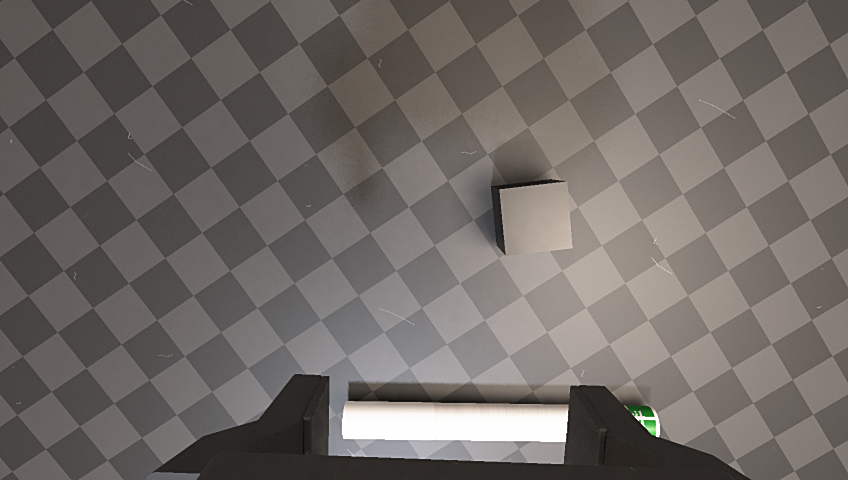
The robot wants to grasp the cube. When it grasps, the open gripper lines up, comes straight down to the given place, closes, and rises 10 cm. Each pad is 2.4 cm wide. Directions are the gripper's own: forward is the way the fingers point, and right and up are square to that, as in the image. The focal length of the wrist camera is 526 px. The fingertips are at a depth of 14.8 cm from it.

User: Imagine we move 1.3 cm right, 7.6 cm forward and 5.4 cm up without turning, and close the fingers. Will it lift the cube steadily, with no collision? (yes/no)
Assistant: no

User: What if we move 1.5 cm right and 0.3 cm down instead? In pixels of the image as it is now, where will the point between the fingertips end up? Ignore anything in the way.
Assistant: (500, 431)
